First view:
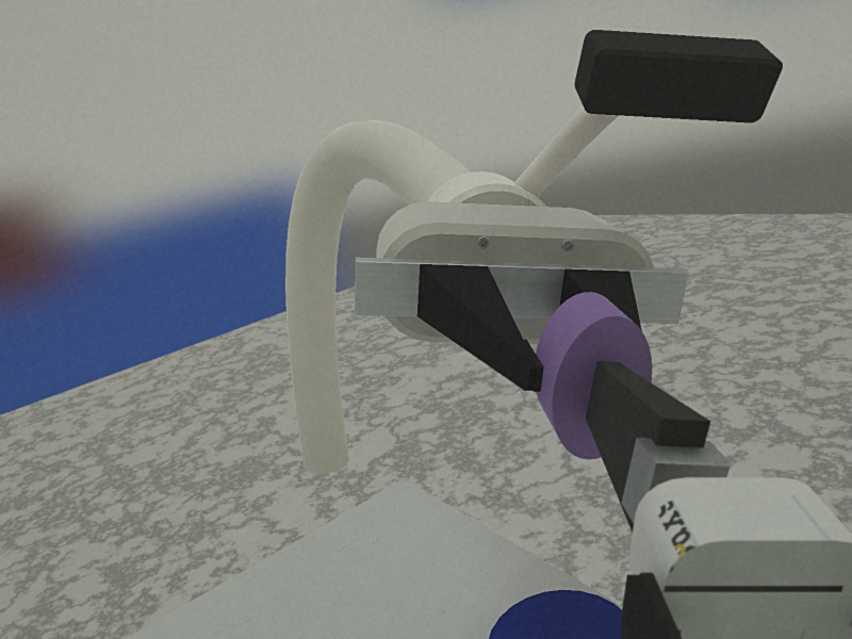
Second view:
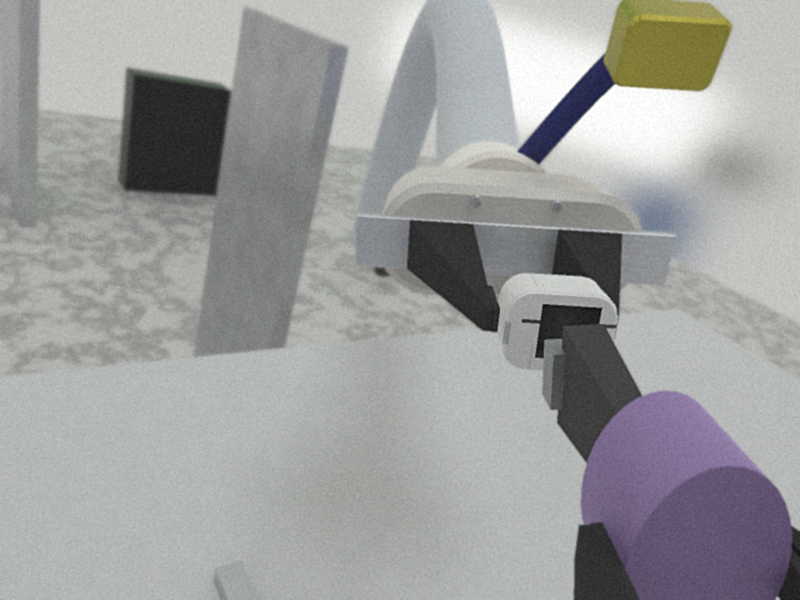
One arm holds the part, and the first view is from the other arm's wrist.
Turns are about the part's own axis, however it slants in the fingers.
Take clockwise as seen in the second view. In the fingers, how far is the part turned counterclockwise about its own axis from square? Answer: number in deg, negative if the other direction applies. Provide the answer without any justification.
2.5
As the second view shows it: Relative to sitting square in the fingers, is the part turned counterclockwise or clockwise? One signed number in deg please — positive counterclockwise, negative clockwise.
2.5
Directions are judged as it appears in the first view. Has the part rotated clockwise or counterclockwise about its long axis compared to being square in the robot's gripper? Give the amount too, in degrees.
2.5 degrees clockwise
